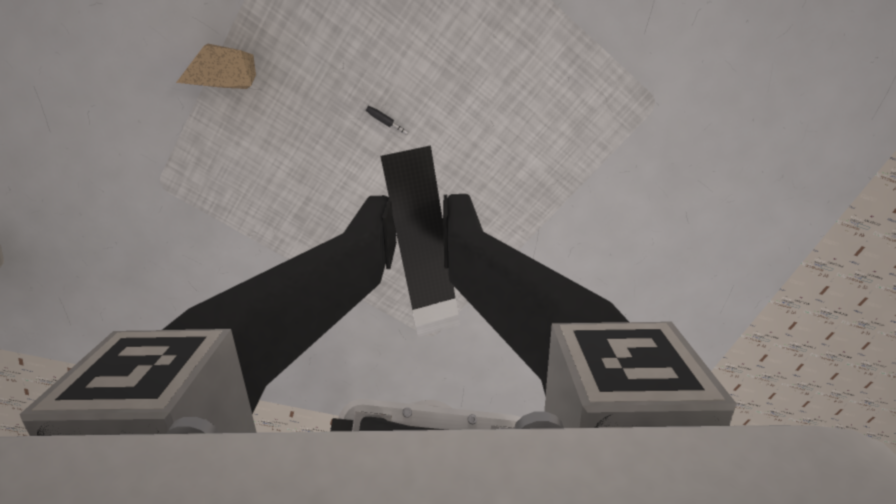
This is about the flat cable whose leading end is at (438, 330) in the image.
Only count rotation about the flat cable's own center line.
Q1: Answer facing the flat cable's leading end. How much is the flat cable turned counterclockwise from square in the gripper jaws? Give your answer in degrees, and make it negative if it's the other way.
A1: -16
